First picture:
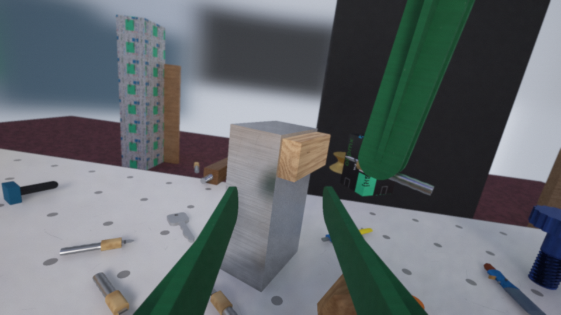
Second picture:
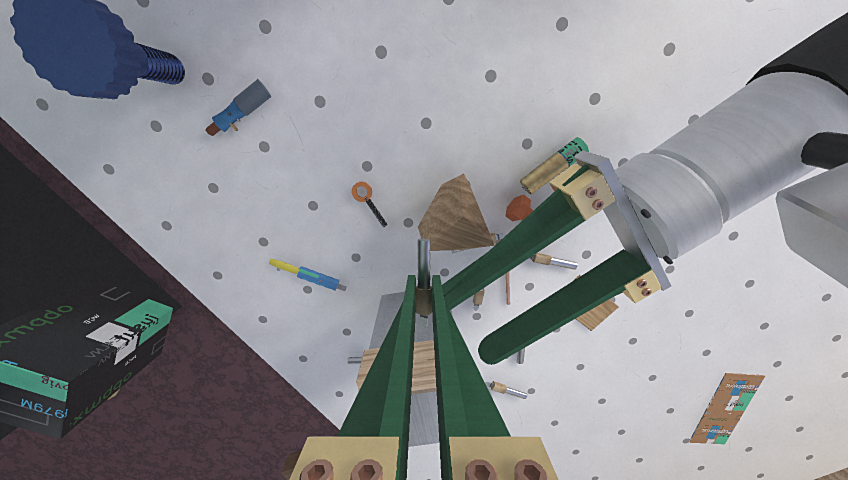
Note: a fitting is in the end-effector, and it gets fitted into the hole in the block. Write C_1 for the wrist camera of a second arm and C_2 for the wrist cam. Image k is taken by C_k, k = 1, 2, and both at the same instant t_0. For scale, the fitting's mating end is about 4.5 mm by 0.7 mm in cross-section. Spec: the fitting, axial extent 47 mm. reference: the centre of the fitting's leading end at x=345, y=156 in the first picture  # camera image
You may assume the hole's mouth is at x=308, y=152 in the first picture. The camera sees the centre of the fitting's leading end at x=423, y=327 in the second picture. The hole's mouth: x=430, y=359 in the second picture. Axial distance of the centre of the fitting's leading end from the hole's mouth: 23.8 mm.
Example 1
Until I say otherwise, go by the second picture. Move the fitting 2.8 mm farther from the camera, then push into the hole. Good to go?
Not yet. Tilt the fitting's back end 10° left and 5° closer to the camera, pivoting on its leading end. Twist it 31° counterclockwise, as seen from its back end. Then make that move, and guide it straight in.

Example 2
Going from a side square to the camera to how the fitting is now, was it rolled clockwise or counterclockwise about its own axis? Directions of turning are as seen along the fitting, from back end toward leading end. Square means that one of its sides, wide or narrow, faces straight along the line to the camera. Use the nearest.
Clockwise

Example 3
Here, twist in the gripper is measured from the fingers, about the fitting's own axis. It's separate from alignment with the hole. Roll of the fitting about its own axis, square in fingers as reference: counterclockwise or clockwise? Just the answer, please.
Clockwise
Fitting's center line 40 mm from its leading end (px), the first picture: x=417, y=185
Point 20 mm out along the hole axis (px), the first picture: x=338, y=159
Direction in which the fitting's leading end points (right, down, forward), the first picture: [-0.75, -0.36, 0.56]
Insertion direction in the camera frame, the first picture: [-0.86, -0.23, 0.45]
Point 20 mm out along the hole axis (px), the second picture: x=425, y=329
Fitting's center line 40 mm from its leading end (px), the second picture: x=423, y=253
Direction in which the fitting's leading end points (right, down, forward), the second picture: [0.00, 0.97, 0.24]
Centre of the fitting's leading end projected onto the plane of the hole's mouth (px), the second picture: x=431, y=363
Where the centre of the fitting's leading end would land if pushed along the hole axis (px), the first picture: x=308, y=148
